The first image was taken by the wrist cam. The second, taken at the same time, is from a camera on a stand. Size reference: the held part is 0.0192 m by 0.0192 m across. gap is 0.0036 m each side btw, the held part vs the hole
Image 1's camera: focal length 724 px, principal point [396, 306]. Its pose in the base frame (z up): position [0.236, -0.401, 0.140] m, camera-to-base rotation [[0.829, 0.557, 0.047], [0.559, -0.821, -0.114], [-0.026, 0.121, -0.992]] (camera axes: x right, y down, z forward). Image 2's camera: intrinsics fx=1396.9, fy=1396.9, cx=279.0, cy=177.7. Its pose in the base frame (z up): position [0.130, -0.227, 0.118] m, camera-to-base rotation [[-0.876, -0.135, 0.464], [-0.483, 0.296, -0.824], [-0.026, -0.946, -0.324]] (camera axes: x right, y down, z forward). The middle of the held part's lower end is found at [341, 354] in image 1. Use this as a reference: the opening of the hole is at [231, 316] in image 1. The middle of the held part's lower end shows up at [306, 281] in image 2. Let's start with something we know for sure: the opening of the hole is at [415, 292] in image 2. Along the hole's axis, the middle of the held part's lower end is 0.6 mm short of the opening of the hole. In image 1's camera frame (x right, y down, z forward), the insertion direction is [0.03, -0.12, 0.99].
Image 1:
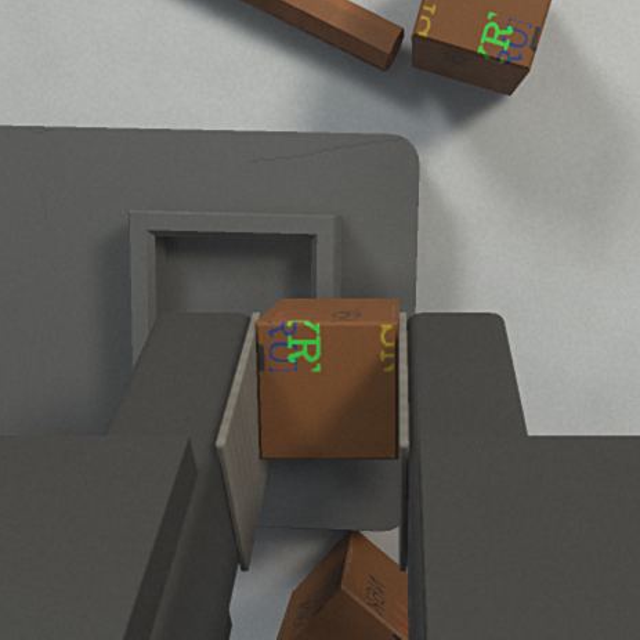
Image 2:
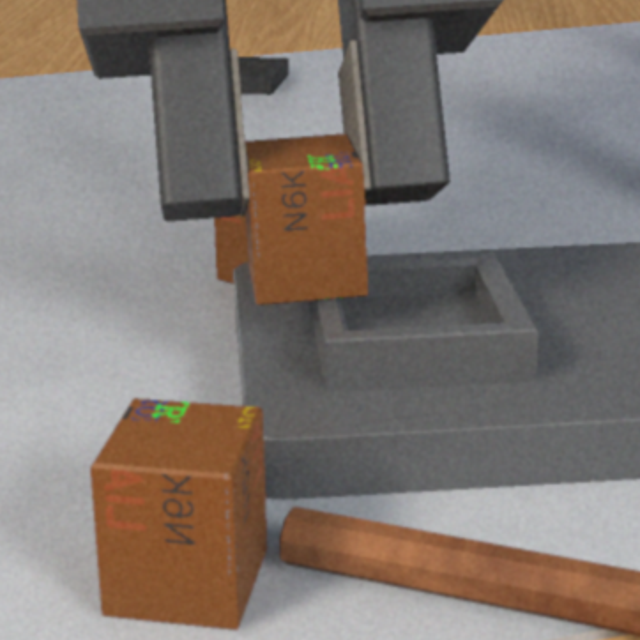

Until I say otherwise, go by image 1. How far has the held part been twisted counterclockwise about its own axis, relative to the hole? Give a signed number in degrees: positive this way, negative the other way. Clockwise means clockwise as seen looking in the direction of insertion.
1
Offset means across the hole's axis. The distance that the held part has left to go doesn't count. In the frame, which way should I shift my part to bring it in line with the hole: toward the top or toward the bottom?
top
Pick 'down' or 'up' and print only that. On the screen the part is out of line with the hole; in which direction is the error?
down
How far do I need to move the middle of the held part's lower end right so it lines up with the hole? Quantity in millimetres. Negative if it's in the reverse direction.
-18.4
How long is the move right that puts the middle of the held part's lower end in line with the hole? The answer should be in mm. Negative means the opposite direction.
-18.4
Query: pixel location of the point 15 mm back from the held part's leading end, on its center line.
[333, 376]
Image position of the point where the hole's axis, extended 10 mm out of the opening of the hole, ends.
[215, 325]
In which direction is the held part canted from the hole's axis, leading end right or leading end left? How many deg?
1° left
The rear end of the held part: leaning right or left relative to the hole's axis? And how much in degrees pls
1° right
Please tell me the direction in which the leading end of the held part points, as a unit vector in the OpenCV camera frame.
[0.00, -0.15, 0.99]
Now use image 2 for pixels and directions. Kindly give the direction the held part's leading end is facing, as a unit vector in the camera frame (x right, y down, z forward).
[0.05, 0.95, 0.30]
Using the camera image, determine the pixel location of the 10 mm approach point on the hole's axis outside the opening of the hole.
[416, 238]
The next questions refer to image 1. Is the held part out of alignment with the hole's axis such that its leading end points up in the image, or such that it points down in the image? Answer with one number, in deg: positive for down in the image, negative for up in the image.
-1
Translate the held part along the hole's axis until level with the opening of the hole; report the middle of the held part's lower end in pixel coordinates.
[341, 353]
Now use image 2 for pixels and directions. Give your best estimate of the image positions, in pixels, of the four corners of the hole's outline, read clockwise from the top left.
[332, 267], [475, 260], [507, 320], [348, 328]
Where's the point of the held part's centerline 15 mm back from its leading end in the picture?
[302, 200]
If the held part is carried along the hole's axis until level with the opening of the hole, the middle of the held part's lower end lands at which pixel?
[306, 284]
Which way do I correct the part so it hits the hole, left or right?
right
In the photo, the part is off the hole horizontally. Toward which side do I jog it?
The right side
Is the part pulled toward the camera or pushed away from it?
pushed
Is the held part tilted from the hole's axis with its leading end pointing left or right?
Right
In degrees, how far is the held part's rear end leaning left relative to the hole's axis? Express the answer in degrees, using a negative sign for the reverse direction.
2
